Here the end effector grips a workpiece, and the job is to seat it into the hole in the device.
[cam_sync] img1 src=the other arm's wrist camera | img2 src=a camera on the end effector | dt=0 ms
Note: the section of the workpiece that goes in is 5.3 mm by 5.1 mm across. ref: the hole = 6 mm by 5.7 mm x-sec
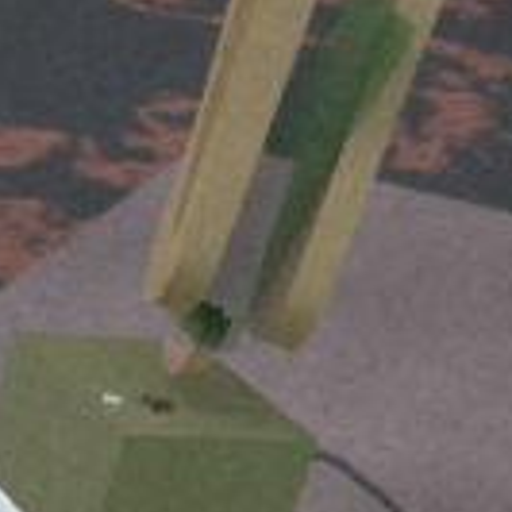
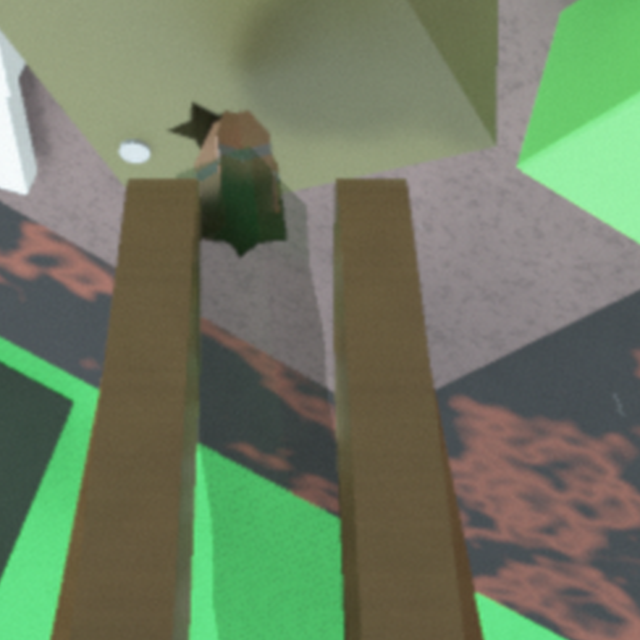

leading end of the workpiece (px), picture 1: (173, 373)
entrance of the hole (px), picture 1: (156, 404)
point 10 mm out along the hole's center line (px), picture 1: (183, 318)
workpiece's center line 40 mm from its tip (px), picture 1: (357, 50)
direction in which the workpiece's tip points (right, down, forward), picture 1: [-0.47, 0.84, 0.27]
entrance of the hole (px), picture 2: (213, 130)
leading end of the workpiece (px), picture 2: (234, 120)
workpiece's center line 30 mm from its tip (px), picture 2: (285, 578)
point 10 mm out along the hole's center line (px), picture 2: (195, 257)
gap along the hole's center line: 0.002 m
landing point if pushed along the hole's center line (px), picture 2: (237, 91)
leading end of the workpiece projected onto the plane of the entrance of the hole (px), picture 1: (167, 393)
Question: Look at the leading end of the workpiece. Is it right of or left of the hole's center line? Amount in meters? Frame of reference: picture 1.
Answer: right, 0.001 m
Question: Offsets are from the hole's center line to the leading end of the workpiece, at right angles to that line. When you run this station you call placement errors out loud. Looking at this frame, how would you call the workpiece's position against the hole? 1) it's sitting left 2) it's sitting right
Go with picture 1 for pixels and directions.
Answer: 2
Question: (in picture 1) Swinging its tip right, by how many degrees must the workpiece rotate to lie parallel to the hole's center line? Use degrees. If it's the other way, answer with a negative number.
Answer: +11
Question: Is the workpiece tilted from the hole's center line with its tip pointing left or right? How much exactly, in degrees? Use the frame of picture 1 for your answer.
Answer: left, 11°
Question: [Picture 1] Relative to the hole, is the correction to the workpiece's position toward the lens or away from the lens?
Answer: Toward the lens
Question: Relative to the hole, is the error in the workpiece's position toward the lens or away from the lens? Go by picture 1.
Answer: Away from the lens
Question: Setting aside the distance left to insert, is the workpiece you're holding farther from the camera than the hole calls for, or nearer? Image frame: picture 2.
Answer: Nearer
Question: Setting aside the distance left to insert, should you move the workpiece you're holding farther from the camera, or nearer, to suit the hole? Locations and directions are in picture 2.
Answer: Farther
